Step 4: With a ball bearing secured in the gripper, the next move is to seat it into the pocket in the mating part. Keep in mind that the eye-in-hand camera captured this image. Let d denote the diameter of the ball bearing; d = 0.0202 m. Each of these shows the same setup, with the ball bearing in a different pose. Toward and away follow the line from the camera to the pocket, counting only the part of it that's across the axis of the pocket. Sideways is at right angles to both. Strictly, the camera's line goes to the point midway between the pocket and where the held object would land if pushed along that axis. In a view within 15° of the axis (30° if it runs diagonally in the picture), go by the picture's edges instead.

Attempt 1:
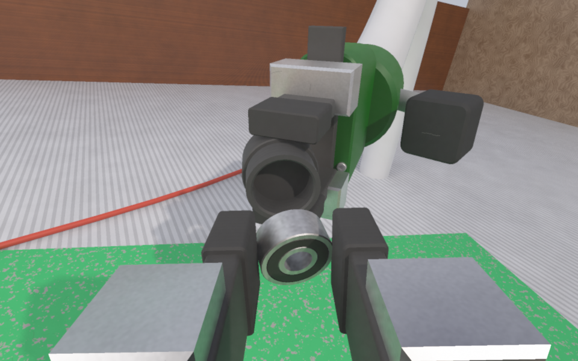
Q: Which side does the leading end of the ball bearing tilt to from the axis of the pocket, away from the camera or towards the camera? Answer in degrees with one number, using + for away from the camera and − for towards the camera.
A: -10
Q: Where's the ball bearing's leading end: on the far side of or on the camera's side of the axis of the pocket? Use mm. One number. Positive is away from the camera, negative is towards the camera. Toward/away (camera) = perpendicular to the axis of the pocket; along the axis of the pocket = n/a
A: +4.7
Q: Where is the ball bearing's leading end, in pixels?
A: [289, 236]
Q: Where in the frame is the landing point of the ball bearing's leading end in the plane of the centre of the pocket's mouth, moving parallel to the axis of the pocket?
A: [283, 201]
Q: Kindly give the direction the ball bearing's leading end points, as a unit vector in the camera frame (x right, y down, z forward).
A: [-0.26, -0.59, 0.77]

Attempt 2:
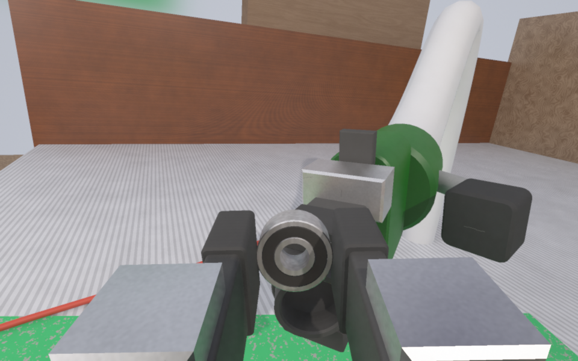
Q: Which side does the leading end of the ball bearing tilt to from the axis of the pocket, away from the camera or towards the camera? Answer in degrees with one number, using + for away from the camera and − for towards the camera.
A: +7
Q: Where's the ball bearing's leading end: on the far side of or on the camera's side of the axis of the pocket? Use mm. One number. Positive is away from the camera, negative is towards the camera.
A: -24.9
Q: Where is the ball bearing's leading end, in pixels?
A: [294, 242]
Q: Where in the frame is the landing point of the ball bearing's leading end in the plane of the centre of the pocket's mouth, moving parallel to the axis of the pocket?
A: [294, 240]
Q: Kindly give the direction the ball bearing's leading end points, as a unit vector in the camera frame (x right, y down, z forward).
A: [0.02, -0.21, 0.98]

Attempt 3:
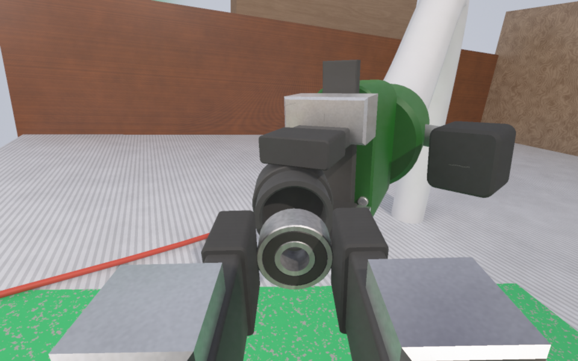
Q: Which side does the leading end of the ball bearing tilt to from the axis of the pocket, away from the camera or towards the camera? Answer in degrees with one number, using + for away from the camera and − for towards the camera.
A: -2
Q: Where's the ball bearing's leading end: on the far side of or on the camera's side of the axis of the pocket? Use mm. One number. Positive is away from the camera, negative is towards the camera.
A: +2.6
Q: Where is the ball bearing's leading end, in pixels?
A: [294, 239]
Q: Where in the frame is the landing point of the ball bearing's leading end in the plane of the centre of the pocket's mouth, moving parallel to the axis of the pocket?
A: [293, 226]
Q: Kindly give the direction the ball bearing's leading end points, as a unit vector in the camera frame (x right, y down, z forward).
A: [0.00, -0.37, 0.93]

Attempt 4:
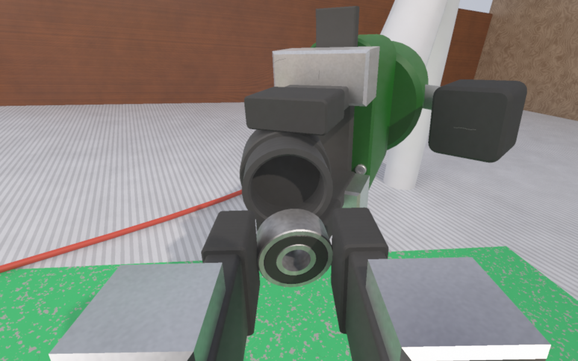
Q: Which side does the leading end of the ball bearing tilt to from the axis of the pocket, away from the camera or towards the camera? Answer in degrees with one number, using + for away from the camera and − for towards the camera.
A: -5
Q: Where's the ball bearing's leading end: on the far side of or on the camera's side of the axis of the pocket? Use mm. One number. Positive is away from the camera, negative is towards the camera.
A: +14.2
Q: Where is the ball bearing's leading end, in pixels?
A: [291, 237]
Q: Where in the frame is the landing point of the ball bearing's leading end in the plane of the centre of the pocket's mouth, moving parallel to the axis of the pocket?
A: [290, 234]
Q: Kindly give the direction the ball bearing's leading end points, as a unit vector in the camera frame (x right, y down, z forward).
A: [-0.14, -0.49, 0.86]

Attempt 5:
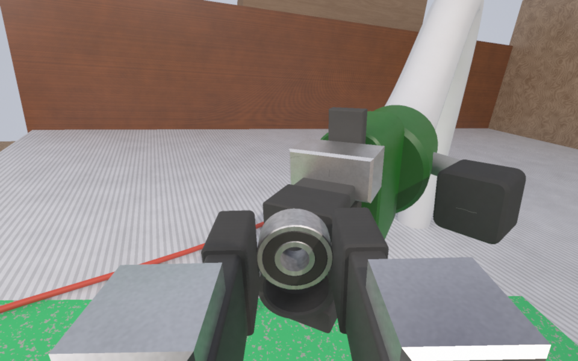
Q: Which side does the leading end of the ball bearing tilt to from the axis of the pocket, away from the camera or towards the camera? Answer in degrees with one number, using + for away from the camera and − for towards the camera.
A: 0
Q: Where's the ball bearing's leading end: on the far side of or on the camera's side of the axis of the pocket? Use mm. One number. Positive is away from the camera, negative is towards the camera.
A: -18.4
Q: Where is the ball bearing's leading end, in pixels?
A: [294, 239]
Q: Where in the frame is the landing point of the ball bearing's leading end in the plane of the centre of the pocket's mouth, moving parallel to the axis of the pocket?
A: [294, 238]
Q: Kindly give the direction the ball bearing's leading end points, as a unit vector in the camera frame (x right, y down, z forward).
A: [0.00, -0.37, 0.93]

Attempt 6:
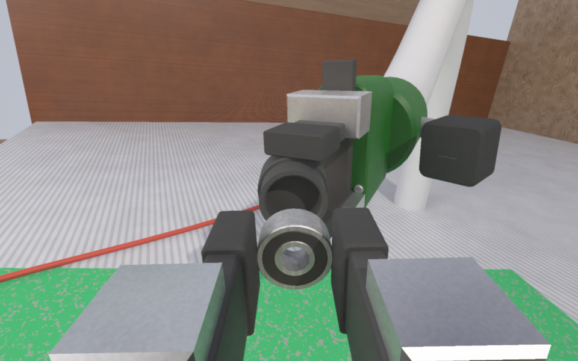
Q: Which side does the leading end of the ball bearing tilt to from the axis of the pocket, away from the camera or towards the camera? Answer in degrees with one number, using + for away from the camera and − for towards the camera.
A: 0
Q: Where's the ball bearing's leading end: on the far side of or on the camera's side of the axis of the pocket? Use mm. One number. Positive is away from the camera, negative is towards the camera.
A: 0.0
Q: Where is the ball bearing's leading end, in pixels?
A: [294, 239]
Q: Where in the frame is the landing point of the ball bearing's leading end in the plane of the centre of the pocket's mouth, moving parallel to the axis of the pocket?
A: [293, 203]
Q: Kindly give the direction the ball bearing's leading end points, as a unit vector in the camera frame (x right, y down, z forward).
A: [0.00, -0.37, 0.93]

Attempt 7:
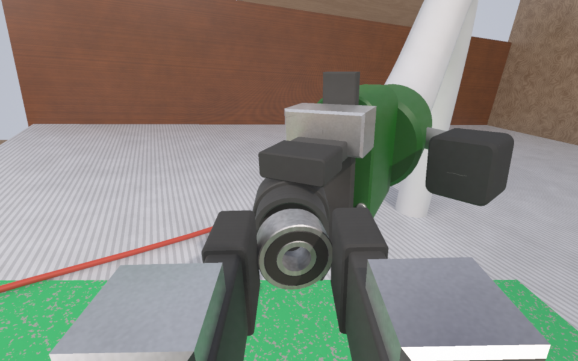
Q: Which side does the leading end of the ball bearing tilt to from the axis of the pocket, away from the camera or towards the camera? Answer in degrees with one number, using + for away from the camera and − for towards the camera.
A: 0
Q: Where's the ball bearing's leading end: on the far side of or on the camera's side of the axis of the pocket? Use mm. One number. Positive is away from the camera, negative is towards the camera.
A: -4.4
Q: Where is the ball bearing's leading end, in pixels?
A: [291, 240]
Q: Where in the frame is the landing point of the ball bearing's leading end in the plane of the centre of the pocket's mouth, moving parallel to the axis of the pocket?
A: [290, 220]
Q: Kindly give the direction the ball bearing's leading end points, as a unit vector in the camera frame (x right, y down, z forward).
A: [-0.15, -0.37, 0.92]

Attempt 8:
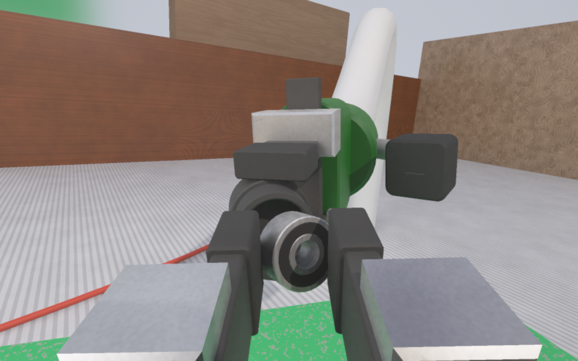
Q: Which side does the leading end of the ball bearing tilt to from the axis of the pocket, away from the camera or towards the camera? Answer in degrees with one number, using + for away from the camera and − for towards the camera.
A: +4
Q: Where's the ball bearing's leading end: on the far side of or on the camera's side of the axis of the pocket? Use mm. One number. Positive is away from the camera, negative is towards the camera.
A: +2.2
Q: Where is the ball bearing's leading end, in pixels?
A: [289, 246]
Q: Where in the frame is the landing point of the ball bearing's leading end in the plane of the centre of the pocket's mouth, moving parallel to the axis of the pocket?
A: [284, 234]
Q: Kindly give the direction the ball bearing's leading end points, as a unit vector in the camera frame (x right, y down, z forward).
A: [-0.49, -0.06, 0.87]
